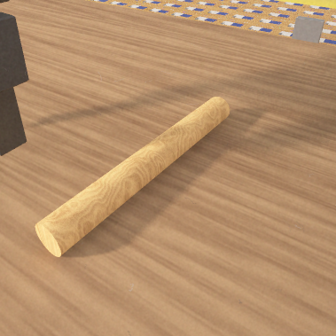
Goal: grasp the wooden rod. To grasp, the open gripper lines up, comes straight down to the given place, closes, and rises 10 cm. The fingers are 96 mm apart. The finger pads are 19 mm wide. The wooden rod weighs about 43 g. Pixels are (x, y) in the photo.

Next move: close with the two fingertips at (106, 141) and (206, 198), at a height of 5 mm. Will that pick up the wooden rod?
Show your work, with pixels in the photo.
Way in: clear.
The fingers overlap it by 17 mm from their tips.
Width at the pads: 22 mm
Once gripped, the pads press on it head-on.
Weight: about 43 g
Center of mass: (154, 158), 3 mm horizontally from the middle of where it's gripped
The pads can hold that.
Answer: Yes.
